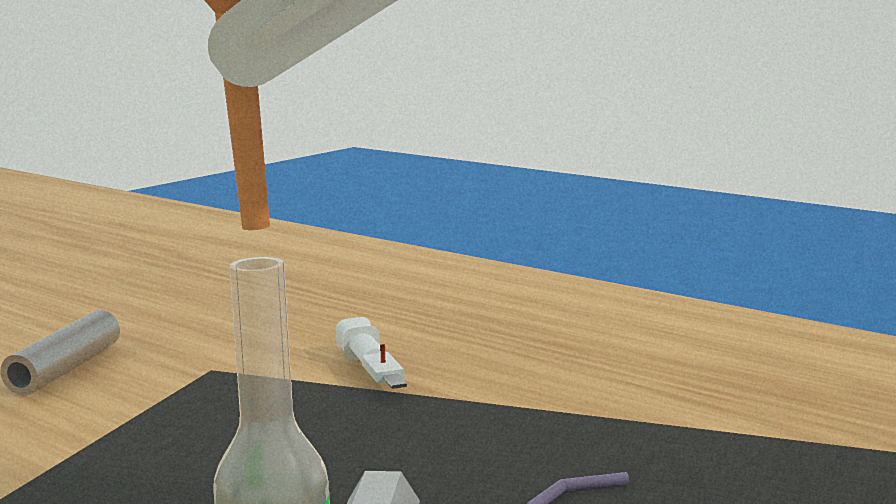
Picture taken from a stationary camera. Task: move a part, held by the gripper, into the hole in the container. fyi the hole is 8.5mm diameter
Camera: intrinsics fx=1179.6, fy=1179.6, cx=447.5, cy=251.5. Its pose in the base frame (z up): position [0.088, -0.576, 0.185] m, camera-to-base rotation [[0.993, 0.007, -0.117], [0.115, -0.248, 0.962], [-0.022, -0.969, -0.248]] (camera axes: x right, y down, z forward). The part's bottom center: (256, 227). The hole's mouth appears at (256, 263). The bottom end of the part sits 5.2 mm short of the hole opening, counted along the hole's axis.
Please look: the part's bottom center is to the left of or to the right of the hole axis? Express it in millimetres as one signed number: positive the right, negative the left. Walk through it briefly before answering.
Bottom at (256, 227), hole at (256, 263)
Gap along the axis ≈ 5.2 mm
Pushed straight in, it lands at (257, 250)
Its miss has a component of 1.6 px to the right
Scale that way ≈ 4.85 px/mm
Offset = 1.6 / 4.85 = 0.3 mm
Answer: 0.3
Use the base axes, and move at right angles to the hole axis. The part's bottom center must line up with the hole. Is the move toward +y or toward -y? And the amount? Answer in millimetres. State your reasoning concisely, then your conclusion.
Move to the right ≈ -0.3 mm, along [0.96, 0.28, 0.00]
Move further from the camera ≈ -11.2 mm, along [-0.28, 0.96, 0.00]
y: -0.3 × 0.28 + -11.2 × 0.96 = -10.8 mm
Answer: 10.8 mm -y
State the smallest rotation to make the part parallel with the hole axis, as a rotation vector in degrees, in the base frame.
[0, 2, 0]
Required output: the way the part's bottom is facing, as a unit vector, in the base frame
[0.04, 0.01, -1.00]
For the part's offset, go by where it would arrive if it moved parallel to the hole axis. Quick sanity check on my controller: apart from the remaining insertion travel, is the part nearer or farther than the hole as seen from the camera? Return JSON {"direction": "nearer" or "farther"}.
{"direction": "farther"}
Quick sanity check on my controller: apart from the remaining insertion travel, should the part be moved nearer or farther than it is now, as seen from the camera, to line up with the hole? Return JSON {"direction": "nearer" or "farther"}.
{"direction": "nearer"}
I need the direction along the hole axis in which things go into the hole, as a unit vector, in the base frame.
[0.00, 0.00, -1.00]
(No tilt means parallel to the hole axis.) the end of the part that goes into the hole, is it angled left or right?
right
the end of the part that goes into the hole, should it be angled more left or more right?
left
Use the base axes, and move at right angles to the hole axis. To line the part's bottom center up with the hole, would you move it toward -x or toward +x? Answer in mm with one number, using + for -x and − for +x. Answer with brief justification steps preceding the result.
Move to the right ≈ -0.3 mm, along [0.96, 0.28, 0.00]
Move further from the camera ≈ -11.2 mm, along [-0.28, 0.96, 0.00]
x: -0.3 × 0.96 + -11.2 × -0.28 = 2.8 mm
Answer: -2.8
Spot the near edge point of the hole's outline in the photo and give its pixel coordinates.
(257, 269)
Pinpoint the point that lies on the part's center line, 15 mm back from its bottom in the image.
(248, 157)
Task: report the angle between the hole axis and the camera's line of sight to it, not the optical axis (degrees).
75
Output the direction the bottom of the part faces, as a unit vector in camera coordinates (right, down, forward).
[0.06, 0.97, 0.25]
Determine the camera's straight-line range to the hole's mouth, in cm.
24.4 cm
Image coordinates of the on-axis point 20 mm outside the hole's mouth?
(250, 167)
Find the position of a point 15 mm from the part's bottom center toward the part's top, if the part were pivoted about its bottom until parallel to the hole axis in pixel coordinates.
(251, 157)
